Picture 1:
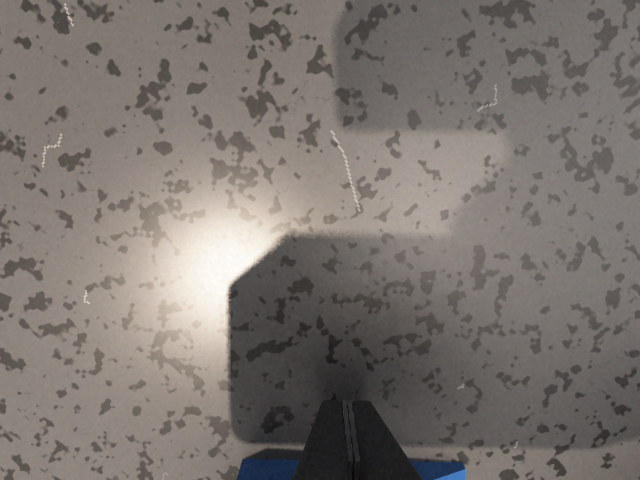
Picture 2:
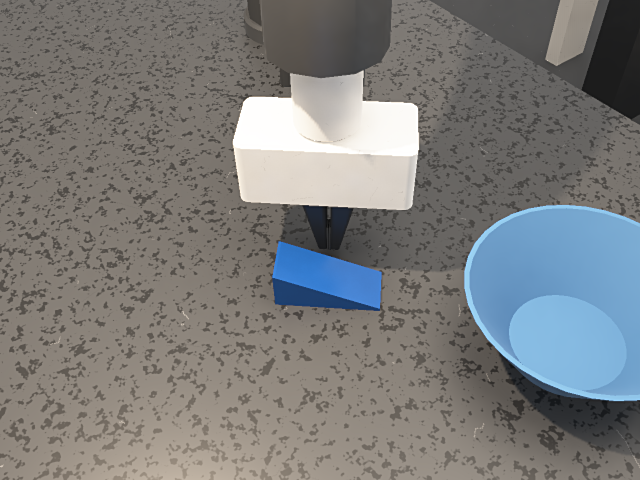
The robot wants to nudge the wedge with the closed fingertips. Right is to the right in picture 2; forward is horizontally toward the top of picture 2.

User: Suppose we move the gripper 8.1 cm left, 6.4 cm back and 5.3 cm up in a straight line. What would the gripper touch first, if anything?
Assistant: The wedge
